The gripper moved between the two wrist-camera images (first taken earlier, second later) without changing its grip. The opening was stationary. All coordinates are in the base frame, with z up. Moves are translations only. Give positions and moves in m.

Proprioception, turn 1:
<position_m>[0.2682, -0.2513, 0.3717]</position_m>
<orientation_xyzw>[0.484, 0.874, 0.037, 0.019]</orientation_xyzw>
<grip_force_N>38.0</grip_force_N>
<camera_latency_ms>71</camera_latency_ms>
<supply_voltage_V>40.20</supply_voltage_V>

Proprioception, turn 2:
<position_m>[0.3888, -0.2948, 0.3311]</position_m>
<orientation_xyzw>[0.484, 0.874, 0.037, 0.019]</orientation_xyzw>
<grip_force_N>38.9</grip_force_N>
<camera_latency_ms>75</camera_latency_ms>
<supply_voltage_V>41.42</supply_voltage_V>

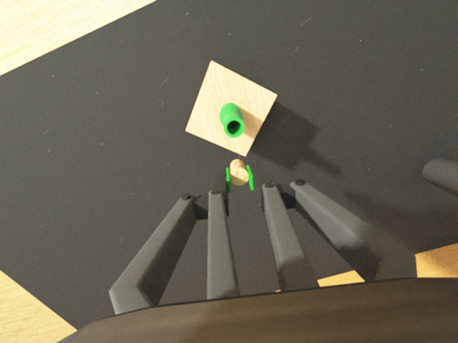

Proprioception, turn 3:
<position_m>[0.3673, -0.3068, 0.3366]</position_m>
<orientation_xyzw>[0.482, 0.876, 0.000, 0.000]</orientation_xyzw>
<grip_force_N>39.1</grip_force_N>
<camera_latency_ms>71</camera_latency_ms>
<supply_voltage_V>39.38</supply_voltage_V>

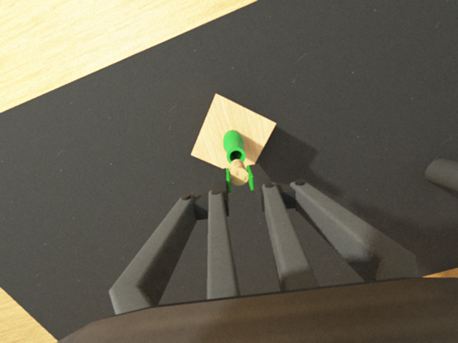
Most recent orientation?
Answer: [0.482, 0.876, 0.000, 0.000]

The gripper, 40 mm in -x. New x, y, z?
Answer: [0.3273, -0.3068, 0.3366]
